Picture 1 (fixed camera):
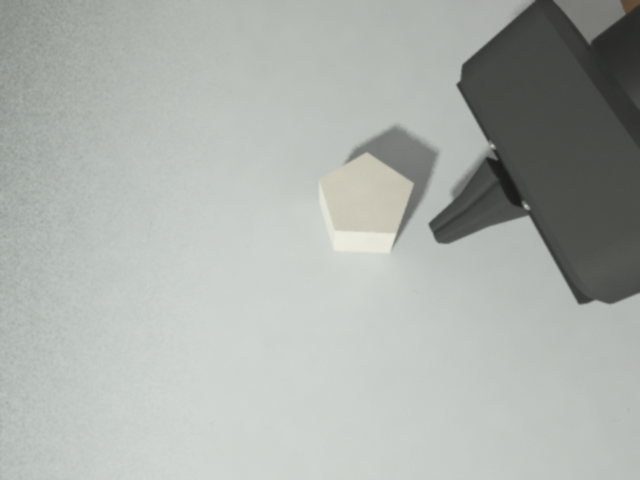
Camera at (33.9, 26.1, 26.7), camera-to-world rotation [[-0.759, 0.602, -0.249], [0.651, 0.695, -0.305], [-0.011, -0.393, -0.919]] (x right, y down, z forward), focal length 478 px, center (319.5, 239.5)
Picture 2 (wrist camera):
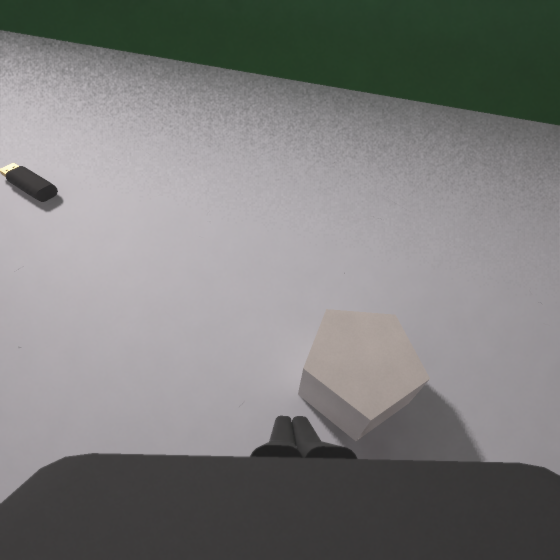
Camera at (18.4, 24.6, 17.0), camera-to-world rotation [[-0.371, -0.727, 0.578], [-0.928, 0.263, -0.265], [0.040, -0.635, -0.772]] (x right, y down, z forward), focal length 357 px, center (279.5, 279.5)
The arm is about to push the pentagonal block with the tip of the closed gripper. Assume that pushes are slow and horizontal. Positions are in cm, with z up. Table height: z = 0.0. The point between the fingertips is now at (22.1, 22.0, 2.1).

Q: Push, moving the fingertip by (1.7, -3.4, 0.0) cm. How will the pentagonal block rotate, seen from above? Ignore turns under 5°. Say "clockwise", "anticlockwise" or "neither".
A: clockwise

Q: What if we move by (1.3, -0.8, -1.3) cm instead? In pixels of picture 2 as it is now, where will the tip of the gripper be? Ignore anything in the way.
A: (295, 406)

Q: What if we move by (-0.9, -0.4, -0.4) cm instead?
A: (308, 452)

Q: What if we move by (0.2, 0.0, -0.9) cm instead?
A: (288, 433)

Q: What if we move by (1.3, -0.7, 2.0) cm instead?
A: (296, 375)
